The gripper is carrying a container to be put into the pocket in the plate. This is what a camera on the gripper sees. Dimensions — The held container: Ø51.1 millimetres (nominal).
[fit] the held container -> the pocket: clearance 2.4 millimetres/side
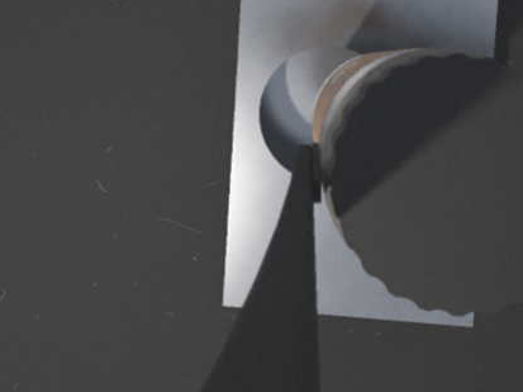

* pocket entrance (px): x=328, y=115
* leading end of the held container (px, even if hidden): x=381, y=123
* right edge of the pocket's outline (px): x=398, y=116
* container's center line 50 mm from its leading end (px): x=403, y=139
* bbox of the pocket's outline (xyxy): [259, 46, 397, 184]
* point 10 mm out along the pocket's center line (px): x=329, y=121
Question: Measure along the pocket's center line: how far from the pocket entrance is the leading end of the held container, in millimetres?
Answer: Hard to tell when looking along the axis: roughly 7 to 36 mm. A look from the side would help.
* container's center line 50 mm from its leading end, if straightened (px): x=401, y=167
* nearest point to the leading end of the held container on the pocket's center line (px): x=330, y=131
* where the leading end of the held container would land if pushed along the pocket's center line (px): x=374, y=107
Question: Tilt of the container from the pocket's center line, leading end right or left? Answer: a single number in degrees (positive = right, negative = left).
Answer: 0
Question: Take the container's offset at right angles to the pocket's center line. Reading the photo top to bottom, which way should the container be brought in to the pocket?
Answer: Toward the bottom
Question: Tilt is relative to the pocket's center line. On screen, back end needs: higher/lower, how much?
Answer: Lower, 9°
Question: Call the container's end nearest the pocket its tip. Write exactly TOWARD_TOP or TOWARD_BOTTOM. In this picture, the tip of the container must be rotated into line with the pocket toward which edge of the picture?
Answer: TOWARD_TOP
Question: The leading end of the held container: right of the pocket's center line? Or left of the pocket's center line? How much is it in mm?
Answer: right, 18.6 mm
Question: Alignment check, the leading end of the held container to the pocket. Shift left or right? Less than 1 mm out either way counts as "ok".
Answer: left
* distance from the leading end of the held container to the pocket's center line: 18.9 mm
